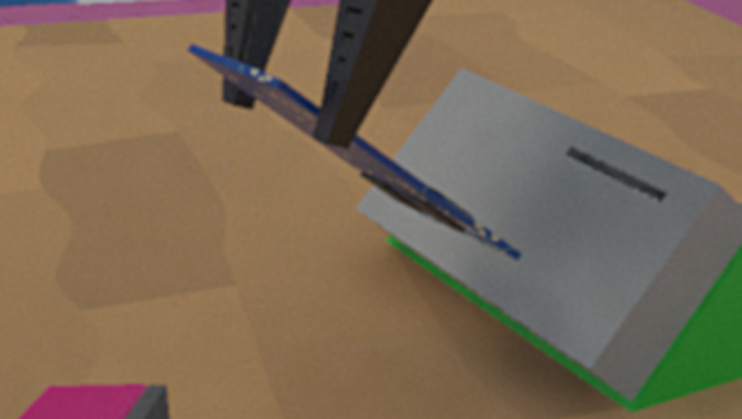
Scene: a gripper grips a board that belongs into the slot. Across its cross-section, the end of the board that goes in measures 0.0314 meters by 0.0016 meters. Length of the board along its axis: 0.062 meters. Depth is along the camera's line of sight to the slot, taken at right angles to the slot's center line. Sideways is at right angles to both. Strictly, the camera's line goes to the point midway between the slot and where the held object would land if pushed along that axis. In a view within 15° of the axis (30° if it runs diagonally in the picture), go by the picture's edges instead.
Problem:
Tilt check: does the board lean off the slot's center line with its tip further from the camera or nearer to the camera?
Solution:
Further
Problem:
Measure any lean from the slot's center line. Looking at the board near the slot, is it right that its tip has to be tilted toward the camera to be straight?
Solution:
Yes
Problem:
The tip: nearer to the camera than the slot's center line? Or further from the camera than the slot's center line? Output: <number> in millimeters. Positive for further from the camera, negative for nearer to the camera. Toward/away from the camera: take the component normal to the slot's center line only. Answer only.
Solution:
+7
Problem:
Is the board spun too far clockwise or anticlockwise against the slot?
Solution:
anticlockwise
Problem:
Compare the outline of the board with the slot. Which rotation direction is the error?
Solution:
Counterclockwise
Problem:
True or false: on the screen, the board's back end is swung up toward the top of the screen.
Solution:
False
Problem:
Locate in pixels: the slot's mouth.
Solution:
[613, 173]
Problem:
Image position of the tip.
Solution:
[470, 234]
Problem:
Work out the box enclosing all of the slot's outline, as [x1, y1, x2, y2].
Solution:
[564, 146, 667, 202]
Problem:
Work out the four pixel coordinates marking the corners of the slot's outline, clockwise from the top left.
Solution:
[570, 146], [667, 192], [660, 202], [564, 154]
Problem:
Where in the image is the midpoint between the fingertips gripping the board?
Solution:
[280, 123]
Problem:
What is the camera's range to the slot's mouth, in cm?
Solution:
27.8 cm
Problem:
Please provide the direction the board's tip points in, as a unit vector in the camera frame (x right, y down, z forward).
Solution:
[0.57, 0.50, 0.65]
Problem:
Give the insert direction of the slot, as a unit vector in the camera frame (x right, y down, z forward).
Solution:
[0.58, 0.55, 0.60]
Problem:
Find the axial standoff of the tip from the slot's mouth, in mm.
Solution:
11 mm
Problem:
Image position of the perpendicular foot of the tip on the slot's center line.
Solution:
[579, 141]
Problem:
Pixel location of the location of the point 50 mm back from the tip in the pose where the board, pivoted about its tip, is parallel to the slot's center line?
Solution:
[282, 85]
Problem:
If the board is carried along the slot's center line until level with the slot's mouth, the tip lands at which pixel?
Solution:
[507, 263]
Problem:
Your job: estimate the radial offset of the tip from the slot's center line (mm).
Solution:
27 mm
